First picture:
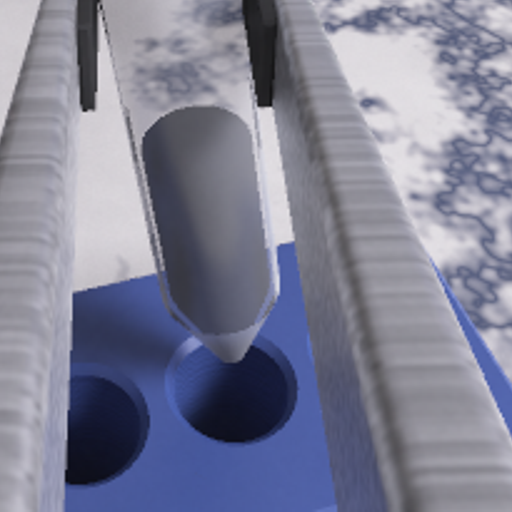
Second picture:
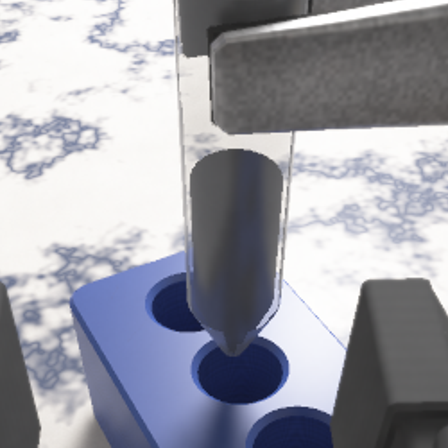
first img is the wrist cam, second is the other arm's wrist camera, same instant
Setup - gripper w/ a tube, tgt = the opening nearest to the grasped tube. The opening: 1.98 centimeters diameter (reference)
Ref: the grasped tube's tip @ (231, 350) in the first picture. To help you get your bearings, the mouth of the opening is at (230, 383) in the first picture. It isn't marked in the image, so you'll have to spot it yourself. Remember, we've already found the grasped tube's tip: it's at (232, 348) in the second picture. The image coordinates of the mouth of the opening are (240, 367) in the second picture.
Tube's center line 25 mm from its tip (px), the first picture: (214, 251)
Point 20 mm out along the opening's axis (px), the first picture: (234, 307)
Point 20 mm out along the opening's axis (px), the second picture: (238, 302)
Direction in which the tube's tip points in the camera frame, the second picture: [0.00, 0.58, 0.81]
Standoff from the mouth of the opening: 6.8 mm
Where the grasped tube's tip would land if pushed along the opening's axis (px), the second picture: (233, 368)
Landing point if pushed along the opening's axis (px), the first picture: (230, 375)
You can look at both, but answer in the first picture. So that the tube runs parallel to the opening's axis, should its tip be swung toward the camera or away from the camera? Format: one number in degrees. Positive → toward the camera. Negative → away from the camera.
1.0
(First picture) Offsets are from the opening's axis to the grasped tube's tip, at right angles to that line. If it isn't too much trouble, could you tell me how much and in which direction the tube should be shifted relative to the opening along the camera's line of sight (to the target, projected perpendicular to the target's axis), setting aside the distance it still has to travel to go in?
1.5 mm toward the camera
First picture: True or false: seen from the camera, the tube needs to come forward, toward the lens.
True
